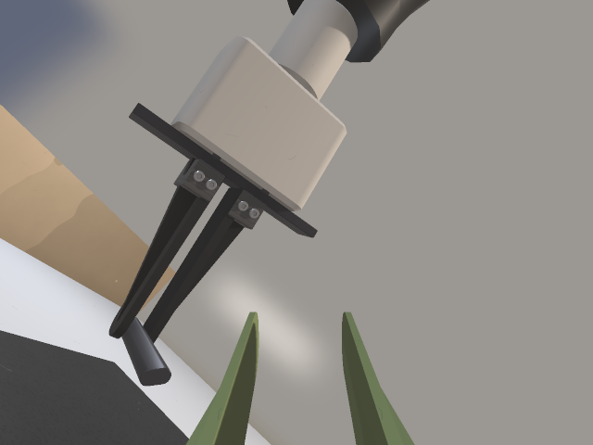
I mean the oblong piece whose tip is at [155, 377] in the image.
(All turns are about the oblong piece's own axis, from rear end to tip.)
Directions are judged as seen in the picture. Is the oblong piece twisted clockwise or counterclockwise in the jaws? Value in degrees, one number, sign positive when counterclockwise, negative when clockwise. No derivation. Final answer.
28
